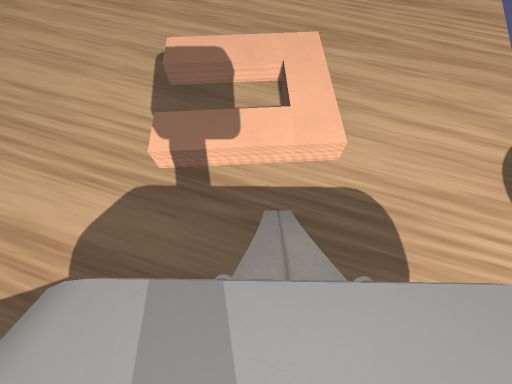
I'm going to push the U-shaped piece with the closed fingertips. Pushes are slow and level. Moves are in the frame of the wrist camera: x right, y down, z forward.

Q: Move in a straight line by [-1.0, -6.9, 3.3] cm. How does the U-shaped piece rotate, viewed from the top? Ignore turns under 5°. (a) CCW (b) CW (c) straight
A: c

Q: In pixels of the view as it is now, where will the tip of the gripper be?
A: [256, 95]

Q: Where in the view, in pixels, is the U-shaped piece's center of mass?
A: [255, 93]

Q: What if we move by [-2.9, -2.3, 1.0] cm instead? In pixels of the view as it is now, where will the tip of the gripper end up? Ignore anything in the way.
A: [218, 168]
